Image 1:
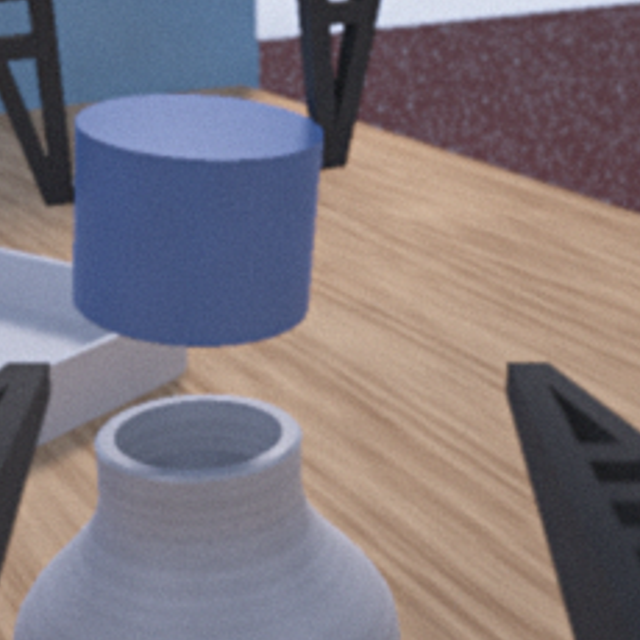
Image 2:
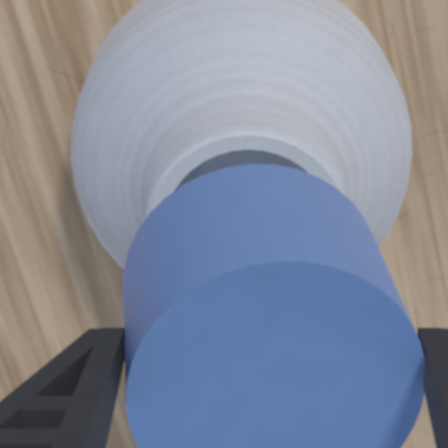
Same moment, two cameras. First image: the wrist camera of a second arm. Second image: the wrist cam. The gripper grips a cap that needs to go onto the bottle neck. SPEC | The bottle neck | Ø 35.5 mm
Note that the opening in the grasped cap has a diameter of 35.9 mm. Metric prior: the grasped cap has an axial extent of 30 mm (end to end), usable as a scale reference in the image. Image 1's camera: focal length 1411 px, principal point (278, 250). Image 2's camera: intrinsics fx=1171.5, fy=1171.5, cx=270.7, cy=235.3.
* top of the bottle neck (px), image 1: (198, 432)
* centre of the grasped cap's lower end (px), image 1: (191, 300)
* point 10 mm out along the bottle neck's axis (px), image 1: (196, 378)
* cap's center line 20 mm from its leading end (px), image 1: (197, 186)
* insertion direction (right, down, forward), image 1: [0.02, 0.96, 0.29]
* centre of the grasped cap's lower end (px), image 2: (252, 281)
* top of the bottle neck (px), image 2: (248, 229)
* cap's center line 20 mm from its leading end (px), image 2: (268, 351)
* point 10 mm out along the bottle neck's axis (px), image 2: (250, 252)
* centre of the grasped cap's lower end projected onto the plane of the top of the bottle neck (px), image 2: (247, 223)
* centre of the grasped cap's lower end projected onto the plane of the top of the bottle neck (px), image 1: (196, 430)
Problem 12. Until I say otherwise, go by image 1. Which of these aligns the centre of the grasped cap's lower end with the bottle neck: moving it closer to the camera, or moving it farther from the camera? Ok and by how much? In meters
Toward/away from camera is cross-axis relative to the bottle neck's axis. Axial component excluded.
0.001 m closer
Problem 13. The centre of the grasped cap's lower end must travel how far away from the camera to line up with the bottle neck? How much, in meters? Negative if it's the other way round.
-0.001
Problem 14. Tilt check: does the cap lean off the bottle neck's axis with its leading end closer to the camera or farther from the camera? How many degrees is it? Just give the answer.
3.3° farther
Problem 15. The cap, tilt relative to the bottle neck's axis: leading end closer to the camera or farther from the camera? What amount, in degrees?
3.3° farther
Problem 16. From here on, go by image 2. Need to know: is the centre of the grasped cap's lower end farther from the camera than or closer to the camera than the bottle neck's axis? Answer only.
closer
